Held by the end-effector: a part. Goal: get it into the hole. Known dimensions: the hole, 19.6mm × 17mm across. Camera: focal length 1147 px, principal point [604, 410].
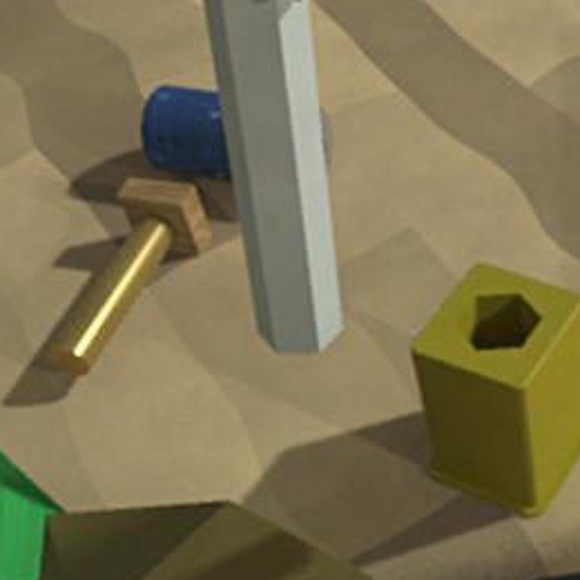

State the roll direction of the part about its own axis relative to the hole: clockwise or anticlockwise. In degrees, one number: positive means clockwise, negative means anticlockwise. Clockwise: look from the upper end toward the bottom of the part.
-3
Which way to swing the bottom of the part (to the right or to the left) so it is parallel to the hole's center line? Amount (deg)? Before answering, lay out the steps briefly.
Bottom at [300, 333]
50 mm back along its center line: [271, 119]
If it were straight, that would be at [239, 143]
The difference has a component of 34.5 px to the right
At about 5.54 px/mm, that's 34.5 / 5.54 = 6.2 mm
Its upper end leans asin(6.2 / 50) = 7° that way, so its bottom points to the left
Answer: 7 degrees right
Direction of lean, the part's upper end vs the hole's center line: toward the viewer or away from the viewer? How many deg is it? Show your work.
If it were straight, the part would be seen about 46° from end-on
It's seen about 54° from end-on
Its upper end leans 54 - 46 = 8° away from the viewer, so its bottom points toward the viewer
Answer: 8 degrees away
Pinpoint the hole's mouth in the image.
[498, 321]
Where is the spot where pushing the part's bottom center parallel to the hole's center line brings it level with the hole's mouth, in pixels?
[304, 344]
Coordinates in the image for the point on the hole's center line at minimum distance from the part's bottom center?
[497, 310]
